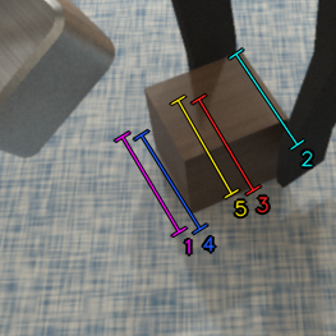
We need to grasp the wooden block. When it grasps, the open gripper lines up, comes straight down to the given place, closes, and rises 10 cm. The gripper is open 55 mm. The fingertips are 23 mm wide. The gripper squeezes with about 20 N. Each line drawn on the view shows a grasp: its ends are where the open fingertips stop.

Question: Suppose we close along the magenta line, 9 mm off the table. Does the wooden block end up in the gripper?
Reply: No
